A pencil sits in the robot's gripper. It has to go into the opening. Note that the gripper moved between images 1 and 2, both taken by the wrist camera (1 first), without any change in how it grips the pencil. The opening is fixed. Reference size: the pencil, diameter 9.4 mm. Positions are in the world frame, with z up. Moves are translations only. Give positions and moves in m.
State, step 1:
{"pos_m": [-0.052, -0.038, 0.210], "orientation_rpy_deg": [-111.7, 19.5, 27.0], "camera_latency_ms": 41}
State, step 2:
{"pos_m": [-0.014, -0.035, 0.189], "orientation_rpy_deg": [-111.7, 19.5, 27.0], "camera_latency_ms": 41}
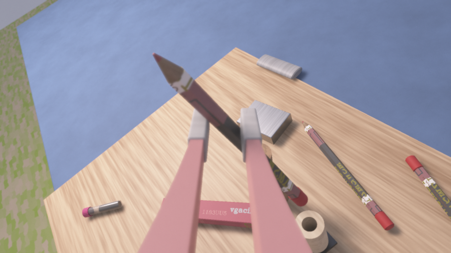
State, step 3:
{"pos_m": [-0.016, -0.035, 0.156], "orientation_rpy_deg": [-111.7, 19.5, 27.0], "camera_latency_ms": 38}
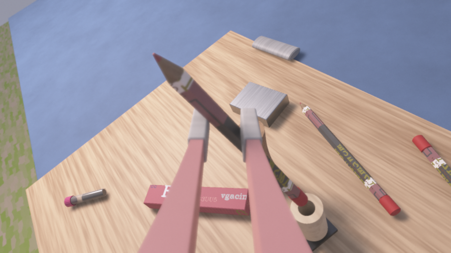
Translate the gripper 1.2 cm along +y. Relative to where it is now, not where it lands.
[0.000, 0.012, 0.000]
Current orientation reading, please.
[-111.7, 19.5, 27.0]
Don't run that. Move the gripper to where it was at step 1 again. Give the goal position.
[-0.052, -0.038, 0.210]
